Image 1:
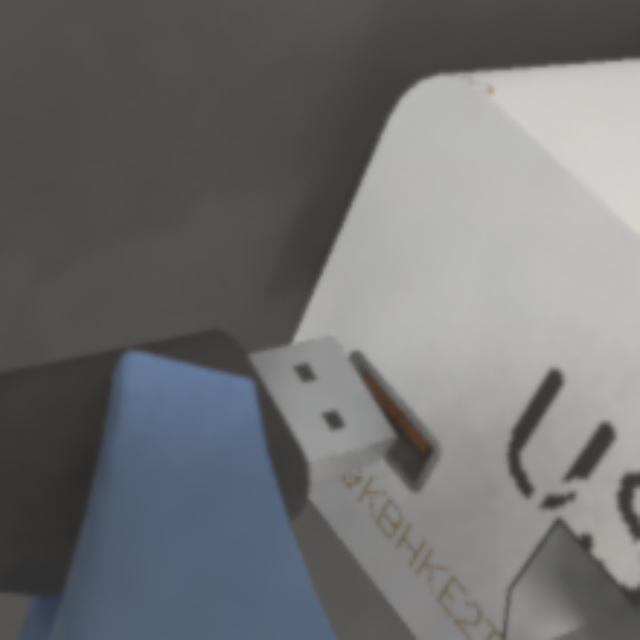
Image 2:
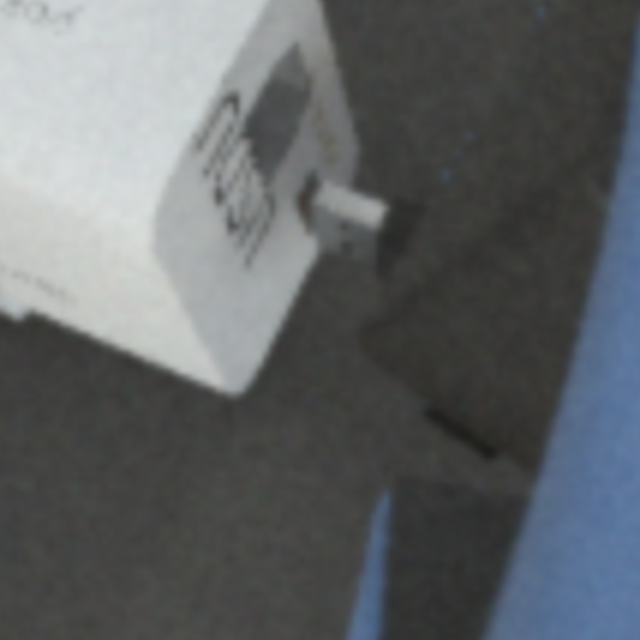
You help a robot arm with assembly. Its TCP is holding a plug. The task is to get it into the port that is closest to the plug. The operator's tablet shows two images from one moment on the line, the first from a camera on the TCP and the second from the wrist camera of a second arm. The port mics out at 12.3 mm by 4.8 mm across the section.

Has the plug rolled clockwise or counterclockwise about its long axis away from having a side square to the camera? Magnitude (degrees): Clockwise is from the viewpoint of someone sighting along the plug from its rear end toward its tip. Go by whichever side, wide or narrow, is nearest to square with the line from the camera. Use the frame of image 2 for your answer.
Unclear from this view: somewhere between 39° clockwise and 3° clockwise. A closer look or another angle would help.
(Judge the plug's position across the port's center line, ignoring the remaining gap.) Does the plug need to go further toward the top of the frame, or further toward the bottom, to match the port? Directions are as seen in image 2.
Further toward the top
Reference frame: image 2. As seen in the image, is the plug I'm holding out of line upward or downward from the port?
downward
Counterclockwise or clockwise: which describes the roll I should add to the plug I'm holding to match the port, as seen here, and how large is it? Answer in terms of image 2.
Counterclockwise, 11°.
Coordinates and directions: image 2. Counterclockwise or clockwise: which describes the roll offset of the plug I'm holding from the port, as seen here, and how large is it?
Clockwise, 11°.
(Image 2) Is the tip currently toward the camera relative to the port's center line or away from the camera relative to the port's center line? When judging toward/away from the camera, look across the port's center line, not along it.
Away
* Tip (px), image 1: (355, 398)
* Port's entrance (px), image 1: (385, 420)
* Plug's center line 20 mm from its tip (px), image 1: (179, 443)
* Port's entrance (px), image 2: (310, 202)
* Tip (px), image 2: (319, 214)
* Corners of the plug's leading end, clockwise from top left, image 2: (323, 180), (328, 225), (315, 246), (310, 202)
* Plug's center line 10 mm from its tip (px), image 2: (377, 236)
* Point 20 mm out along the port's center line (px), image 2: (426, 248)
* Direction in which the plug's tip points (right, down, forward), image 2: [-0.92, -0.36, 0.15]
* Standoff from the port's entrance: 1.1 mm
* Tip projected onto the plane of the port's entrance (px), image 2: (313, 211)
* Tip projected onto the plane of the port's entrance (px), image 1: (364, 396)
